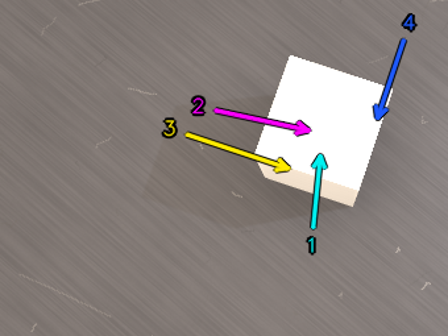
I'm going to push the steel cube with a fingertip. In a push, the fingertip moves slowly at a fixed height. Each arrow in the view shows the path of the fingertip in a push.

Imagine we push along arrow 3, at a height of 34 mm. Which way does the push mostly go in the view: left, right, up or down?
right

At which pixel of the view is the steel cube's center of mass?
(323, 136)

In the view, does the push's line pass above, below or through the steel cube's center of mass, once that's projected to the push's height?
Below it

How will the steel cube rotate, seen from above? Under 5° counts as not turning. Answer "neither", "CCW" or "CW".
CCW
